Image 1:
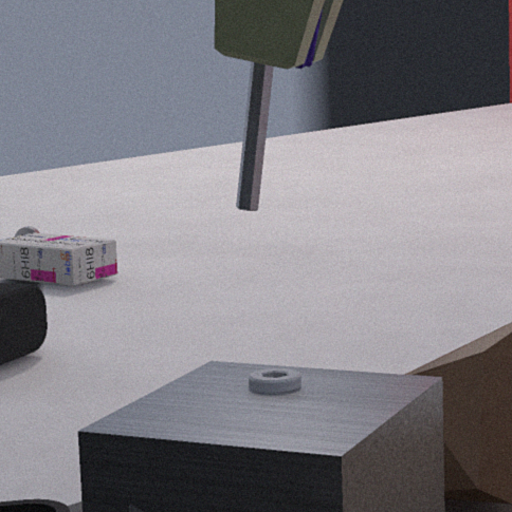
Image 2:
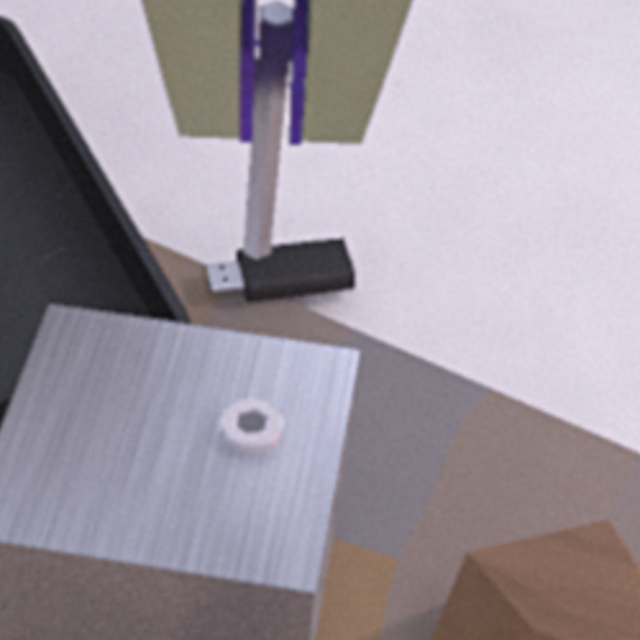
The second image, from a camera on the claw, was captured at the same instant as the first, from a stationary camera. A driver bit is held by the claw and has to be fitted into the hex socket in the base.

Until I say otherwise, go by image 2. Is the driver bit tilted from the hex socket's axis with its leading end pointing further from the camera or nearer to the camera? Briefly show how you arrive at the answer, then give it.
If it were straight, the driver bit would be seen about 48° from end-on
It's seen about 41° from end-on
Its top leans 48 - 41 = 7° nearer to the camera, so its leading end points further from the camera
=> further
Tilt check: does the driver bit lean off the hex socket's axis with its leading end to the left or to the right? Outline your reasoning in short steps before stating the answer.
Leading end at x=256, y=247
30 mm back along its center line: x=271, y=75
If it were straight, that would be at x=262, y=51
The difference has a component of 10.0 px to the right
At about 8.55 px/mm, that's 10.0 / 8.55 = 1.2 mm
Its top leans asin(1.2 / 30) = 2° that way, so its leading end points to the left
=> left
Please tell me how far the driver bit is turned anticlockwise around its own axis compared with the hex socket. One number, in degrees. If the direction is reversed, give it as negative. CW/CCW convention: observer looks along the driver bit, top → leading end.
9
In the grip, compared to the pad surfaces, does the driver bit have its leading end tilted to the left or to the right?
left
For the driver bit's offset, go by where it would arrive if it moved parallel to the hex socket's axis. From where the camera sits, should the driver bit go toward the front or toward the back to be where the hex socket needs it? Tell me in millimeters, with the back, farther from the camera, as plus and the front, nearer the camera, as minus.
-4.2 mm
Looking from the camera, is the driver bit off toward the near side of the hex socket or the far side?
Far side
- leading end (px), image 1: x=246, y=209
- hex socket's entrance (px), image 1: x=274, y=374
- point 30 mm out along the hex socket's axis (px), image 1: x=269, y=216
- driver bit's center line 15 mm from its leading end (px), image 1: x=255, y=129
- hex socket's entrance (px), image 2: x=251, y=420
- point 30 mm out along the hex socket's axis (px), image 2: x=255, y=276
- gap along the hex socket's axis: 31.3 mm
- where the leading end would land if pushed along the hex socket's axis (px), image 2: x=252, y=400
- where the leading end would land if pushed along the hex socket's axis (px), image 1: x=253, y=373
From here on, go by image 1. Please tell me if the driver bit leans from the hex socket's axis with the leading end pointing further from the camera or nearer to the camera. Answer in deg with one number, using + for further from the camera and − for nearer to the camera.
0
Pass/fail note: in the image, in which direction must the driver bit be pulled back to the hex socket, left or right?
Right
